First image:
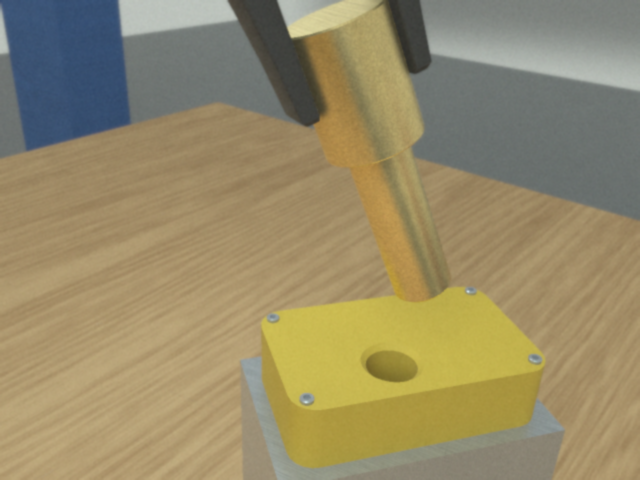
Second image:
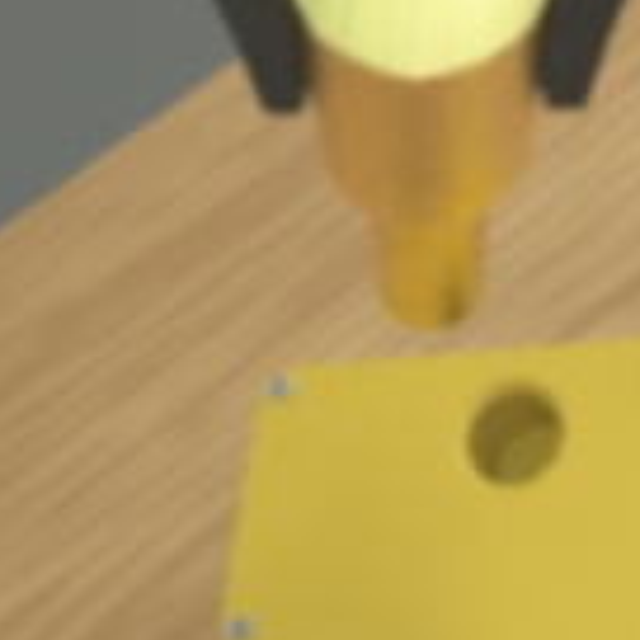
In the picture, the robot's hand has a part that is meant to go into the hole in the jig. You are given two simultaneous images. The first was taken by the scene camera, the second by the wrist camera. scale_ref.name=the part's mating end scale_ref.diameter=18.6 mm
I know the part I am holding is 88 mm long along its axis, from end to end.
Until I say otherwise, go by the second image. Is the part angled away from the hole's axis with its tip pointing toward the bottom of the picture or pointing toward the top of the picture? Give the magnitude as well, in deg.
6° up
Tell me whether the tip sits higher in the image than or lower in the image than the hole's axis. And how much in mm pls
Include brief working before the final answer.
Tip at [430, 282], hole at [508, 434]
Gap along the axis ≈ 39.3 mm
Pushed straight in, it lands at [504, 371]
Its miss has a component of 62.5 px toward the top of the picture
Scale that way ≈ 4.8 px/mm
Offset = 62.5 / 4.8 = 13.0 mm
Final answer: 13.0 mm higher
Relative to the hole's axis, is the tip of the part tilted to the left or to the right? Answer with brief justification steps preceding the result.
Tip at [430, 282]
50 mm back along its center line: [426, 139]
If it were straight, that would be at [298, 122]
The difference has a component of 121.2 px to the right
At about 6.75 px/mm, that's 121.2 / 6.75 = 18.0 mm
Its top leans asin(18.0 / 50) = 21° that way, so its tip points to the left
Final answer: left
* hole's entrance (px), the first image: [392, 361]
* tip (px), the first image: [423, 286]
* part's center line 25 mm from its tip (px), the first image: [401, 221]
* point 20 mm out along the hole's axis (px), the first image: [397, 315]
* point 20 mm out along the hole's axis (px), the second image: [472, 394]
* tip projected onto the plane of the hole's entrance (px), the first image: [411, 383]
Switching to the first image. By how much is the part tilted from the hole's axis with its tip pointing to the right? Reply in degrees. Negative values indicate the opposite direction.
21
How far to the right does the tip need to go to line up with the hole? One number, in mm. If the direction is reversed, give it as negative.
-7.5
